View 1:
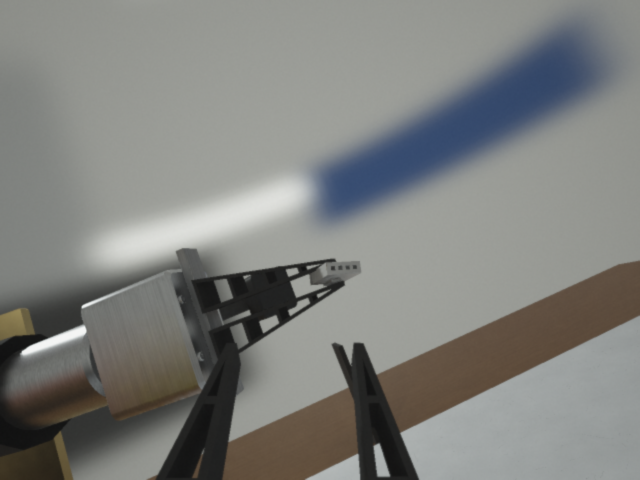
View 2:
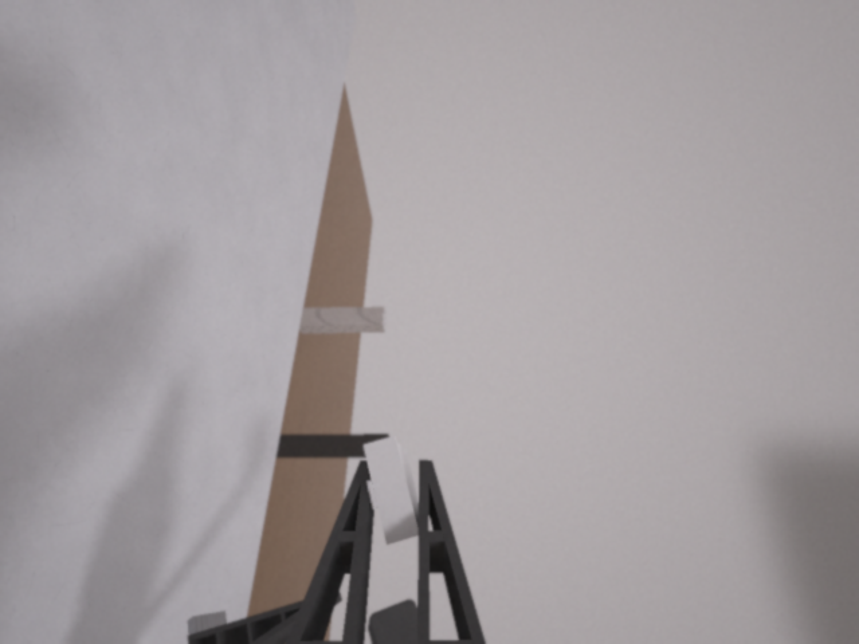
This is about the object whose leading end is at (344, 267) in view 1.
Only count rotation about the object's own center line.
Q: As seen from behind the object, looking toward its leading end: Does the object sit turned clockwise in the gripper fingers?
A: no
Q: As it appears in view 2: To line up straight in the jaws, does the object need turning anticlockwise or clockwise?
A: clockwise
